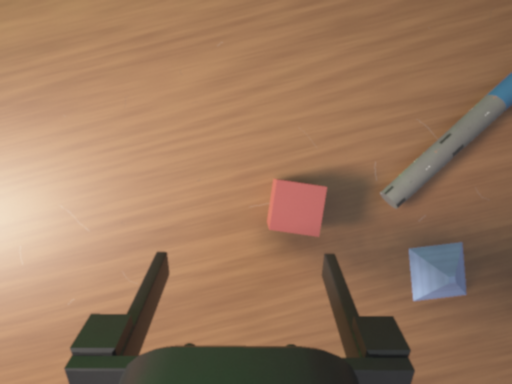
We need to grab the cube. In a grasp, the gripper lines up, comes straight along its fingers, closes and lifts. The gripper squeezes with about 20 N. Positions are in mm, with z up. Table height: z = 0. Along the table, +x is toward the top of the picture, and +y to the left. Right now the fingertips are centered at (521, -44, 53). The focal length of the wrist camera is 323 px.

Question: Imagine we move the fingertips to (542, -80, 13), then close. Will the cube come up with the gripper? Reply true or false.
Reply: true

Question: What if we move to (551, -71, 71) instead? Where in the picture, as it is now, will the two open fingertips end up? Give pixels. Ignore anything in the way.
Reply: (212, 214) and (384, 216)

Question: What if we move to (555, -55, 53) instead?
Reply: (187, 203) and (342, 205)
